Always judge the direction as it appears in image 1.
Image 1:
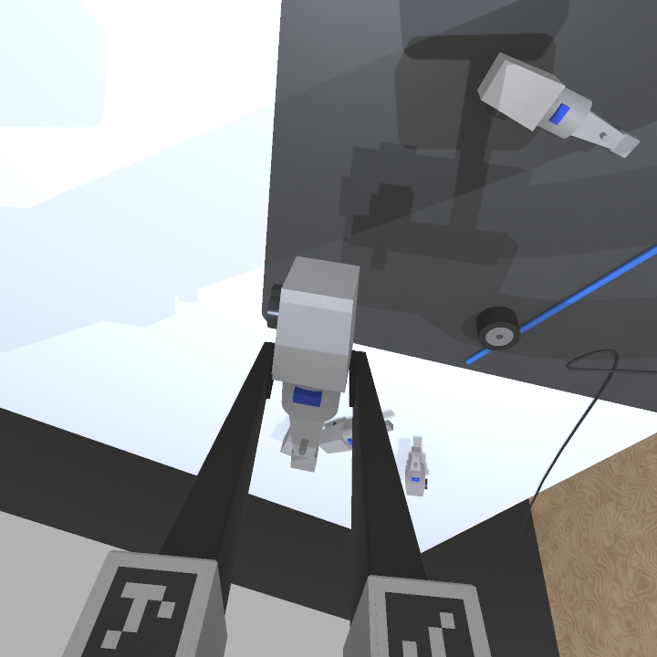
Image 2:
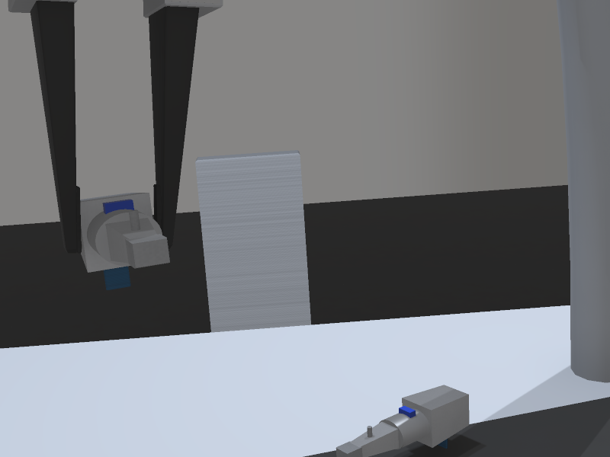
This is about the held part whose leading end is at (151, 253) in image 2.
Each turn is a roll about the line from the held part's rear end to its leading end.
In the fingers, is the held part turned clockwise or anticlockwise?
Clockwise
